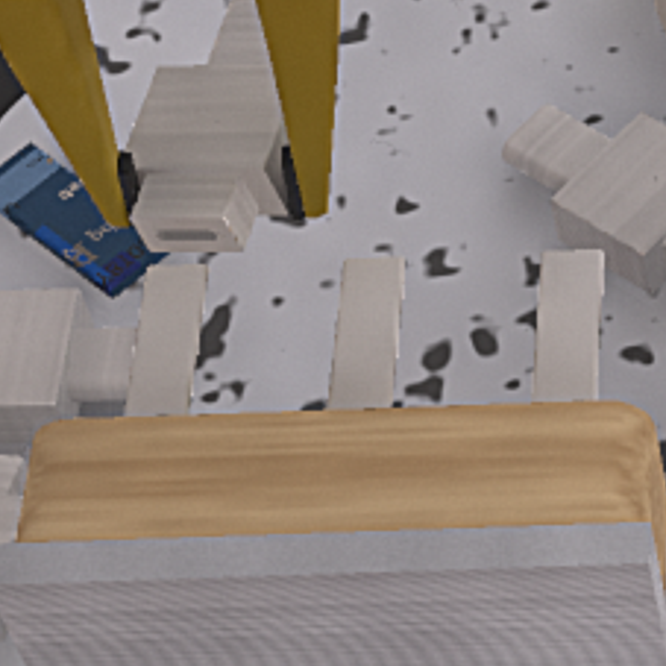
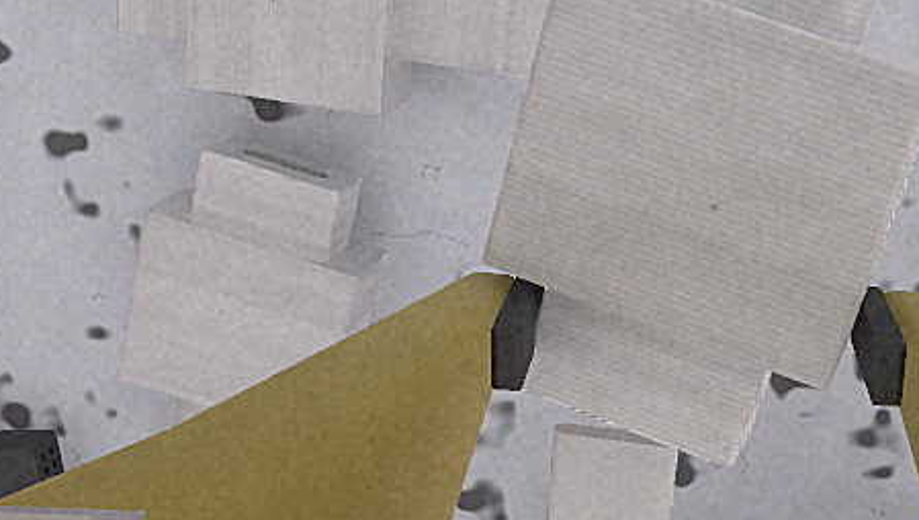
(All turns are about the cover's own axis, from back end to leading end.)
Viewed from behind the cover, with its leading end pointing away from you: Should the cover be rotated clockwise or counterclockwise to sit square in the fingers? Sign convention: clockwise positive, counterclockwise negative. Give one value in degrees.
-13
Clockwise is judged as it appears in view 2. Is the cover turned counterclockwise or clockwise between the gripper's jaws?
clockwise
